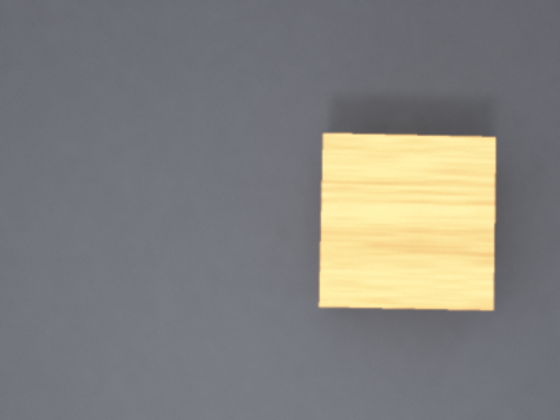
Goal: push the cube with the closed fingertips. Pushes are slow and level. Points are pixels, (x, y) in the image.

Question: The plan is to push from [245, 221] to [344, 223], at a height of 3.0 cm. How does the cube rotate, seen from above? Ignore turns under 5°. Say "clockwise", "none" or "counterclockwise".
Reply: none
